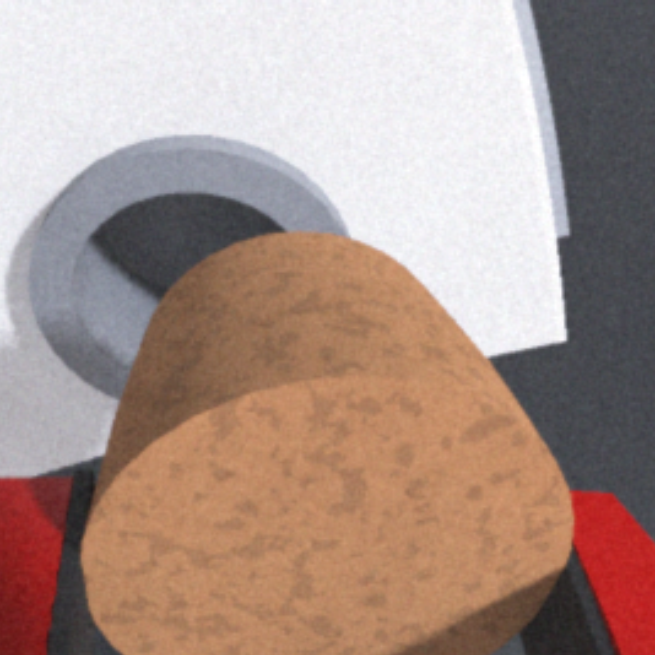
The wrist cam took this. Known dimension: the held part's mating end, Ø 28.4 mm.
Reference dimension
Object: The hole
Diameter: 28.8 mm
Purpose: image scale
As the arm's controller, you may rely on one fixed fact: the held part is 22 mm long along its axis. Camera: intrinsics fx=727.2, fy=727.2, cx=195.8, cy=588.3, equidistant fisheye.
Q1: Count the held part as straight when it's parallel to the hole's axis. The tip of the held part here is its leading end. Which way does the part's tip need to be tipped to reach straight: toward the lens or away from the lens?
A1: Toward the lens, by 6°.
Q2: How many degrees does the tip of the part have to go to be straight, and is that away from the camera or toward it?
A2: 6°, toward the camera
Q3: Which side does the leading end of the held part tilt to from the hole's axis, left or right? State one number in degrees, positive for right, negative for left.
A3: -3
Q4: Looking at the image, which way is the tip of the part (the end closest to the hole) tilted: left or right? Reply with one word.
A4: left
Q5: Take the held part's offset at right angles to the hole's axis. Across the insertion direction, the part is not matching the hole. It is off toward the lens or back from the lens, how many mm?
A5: Toward the lens, 10.9 mm.
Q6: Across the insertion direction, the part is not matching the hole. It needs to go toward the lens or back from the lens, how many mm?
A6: Back from the lens, 10.9 mm.
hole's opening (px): (192, 299)
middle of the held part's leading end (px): (296, 375)
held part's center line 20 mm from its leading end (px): (329, 559)
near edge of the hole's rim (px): (189, 192)
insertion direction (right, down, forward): [0.05, -0.84, 0.54]
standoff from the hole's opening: 26.2 mm
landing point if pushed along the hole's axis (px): (284, 222)
